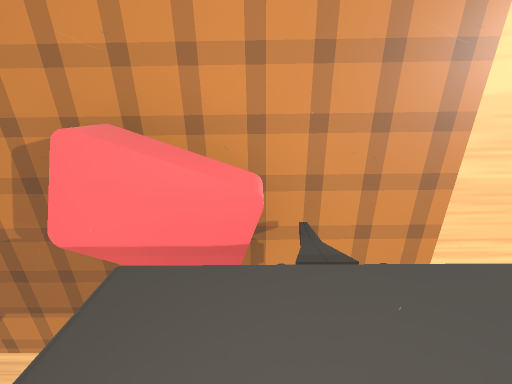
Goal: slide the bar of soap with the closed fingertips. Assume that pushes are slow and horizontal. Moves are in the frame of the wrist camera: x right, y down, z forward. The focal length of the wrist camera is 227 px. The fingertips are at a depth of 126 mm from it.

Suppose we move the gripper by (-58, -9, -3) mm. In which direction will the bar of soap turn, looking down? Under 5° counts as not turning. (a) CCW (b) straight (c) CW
b
